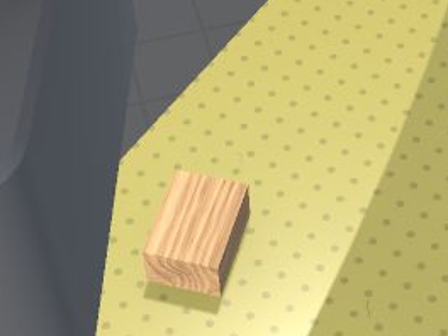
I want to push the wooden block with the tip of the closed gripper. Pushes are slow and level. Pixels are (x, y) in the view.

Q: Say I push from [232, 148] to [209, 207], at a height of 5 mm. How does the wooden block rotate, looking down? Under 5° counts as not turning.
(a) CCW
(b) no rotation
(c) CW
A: b
